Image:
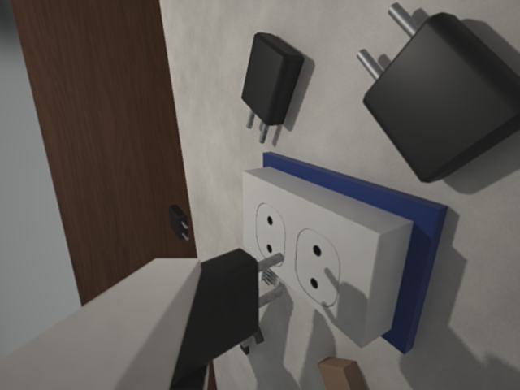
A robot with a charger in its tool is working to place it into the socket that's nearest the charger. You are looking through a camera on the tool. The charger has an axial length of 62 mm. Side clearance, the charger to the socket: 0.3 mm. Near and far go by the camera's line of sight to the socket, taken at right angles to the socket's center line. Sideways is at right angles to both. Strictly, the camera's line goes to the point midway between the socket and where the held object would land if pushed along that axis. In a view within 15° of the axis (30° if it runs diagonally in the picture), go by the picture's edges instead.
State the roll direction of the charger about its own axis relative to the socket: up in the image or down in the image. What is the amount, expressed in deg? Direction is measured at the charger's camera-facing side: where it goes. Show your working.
Across its tip, its midline runs from (280, 294) to (281, 252)
Matched to the socket, that would run from (280, 294) to (282, 252)
So it's rolled about 1° up in the image
So: Up, 1°
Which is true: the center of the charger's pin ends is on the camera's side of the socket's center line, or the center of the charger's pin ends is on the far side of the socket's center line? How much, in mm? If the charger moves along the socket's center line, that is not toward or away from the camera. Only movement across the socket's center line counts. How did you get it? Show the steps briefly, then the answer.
Tip at (281, 274), socket at (315, 267)
Gap along the axis ≈ 18.1 mm
Pushed straight in, it lands at (309, 262)
Its miss has a component of 3.3 px away from the camera
Scale that way ≈ 1.18 px/mm
Offset = 3.3 / 1.18 = 2.8 mm
So: Far side, 2.8 mm
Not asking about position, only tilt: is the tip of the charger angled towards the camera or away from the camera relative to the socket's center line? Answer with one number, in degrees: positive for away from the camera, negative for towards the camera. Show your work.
If it were straight, the charger would be seen about 60° from end-on
It's seen about 56° from end-on
Its back end leans 60 - 56 = 4° towards the camera, so its tip points away from the camera
So: +4
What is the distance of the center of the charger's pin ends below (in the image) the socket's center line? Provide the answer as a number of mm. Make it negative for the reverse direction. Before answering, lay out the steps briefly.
Tip at (281, 274), socket at (315, 267)
Gap along the axis ≈ 18.1 mm
Pushed straight in, it lands at (309, 262)
Its miss has a component of 6.5 px up in the image
Scale that way ≈ 2.07 px/mm
Offset = 6.5 / 2.07 = 3.1 mm
So: -3.1
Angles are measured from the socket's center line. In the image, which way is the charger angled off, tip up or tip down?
Tip up
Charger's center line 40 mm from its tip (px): (206, 311)
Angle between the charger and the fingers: 52°
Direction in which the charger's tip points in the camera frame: [0.78, -0.21, 0.59]
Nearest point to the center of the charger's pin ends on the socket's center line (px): (286, 279)
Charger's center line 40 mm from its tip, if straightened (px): (201, 305)
